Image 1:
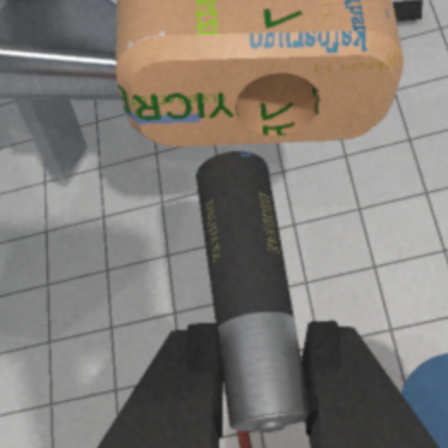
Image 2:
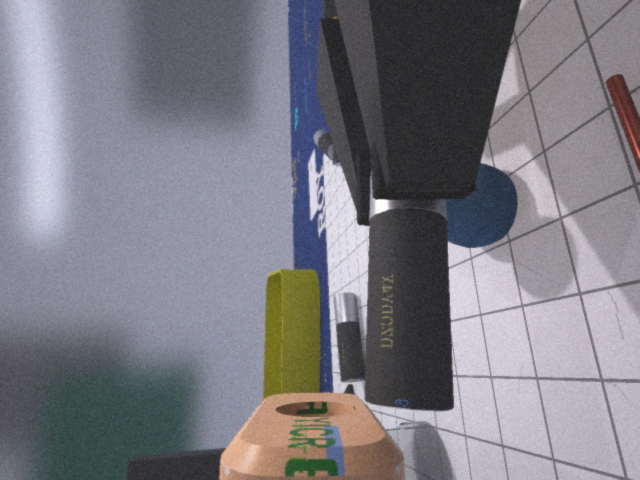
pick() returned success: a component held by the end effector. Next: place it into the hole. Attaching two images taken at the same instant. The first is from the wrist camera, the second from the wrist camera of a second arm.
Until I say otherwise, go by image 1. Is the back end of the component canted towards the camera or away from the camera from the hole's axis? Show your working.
If it were straight, the component would be seen about 53° from end-on
It's seen about 57° from end-on
Its back end leans 57 - 53 = 4° away from the camera, so its tip points towards the camera
So: Away
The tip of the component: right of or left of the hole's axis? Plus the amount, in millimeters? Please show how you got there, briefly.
Tip at (232, 171), hole at (277, 106)
Gap along the axis ≈ 1.7 mm
Pushed straight in, it lands at (231, 164)
Its miss has a component of 50.7 px left
Scale that way ≈ 5.4 px/mm
Offset = 50.7 / 5.4 = 9.4 mm
So: Left, 9.4 mm
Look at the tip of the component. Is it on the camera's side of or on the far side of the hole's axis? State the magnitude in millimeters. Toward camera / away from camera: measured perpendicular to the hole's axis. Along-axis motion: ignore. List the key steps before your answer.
Image 1: tip at (232, 171), hole at (277, 106)
Image 2: tip at (408, 405), hole at (315, 408)
Let g be the gap along the axis, d the offset away from image 1's camera, and s the offset to the right in image 1
s ≈ -9.4 mm
In image 1 it looks 10.7 mm out along the axis: 0.74 g + 0.68 d + 0.04 s = 10.7
In image 2 it looks 15.1 mm across the axis (right is positive): 1.0 d - 0.08 s = 15.1
Solving: g = 1.8 mm, d = 14.3 mm
So: Far side, 14.3 mm
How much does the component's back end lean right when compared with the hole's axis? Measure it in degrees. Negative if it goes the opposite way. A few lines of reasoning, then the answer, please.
Tip at (232, 171)
50 mm back along its center line: (270, 422)
If it were straight, that would be at (249, 420)
The difference has a component of 20.4 px right
At about 5.88 px/mm, that's 20.4 / 5.88 = 3.5 mm
Its back end leans asin(3.5 / 50) = 4° that way, so its tip points left
So: 4
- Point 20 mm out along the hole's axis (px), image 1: (288, 204)
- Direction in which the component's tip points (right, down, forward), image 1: [-0.15, -0.95, 0.27]
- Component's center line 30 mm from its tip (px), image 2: (407, 233)
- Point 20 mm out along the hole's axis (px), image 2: (315, 298)
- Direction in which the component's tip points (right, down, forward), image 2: [-0.07, 0.95, -0.31]
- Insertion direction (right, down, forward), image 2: [0.01, 0.97, -0.24]
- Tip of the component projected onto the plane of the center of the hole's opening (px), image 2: (408, 417)
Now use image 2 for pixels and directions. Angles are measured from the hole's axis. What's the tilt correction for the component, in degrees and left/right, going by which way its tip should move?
4° right
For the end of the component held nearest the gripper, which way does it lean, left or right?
right
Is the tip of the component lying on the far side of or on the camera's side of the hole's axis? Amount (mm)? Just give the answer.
Camera's side, 6.6 mm
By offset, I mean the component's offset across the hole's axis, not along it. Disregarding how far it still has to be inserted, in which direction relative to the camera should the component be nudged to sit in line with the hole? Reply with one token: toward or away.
away
